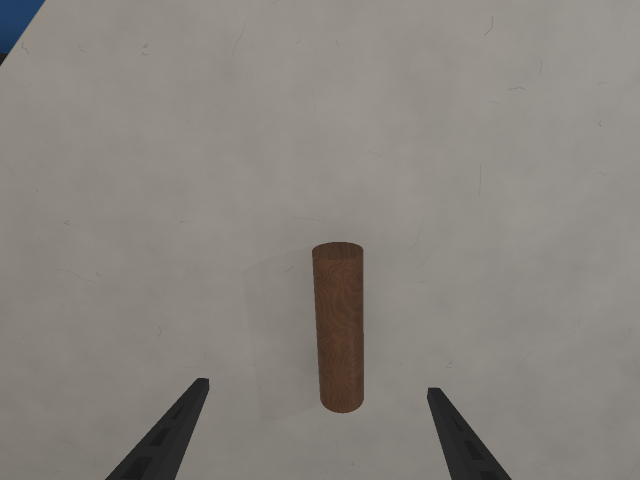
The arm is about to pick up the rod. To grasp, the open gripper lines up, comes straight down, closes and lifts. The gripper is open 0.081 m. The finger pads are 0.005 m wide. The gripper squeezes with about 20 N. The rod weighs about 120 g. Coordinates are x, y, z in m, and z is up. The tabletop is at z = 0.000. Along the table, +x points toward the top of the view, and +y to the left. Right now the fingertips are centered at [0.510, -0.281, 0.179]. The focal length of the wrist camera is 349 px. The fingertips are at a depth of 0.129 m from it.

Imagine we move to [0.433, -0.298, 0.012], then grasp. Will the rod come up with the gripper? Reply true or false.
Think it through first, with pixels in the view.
Open fingertips: [297, 321] and [387, 324]
Their height above the table: 0.012 m
Way in: clear.
The fingers overlap it by 0.030 m from their tips.
Width at the pads: 0.041 m
Once gripped, the pads press on it head-on.
Weight: about 120 g
Center of mass: [339, 328], 0.002 m horizontally from the middle of where it's gripped
The pads can hold that.
Answer: true

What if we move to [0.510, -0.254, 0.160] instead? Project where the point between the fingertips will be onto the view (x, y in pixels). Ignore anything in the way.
[256, 354]

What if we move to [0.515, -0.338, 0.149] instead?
[448, 332]

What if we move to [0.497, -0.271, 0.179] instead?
[292, 414]

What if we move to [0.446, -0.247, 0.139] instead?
[257, 430]

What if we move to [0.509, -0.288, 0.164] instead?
[336, 363]
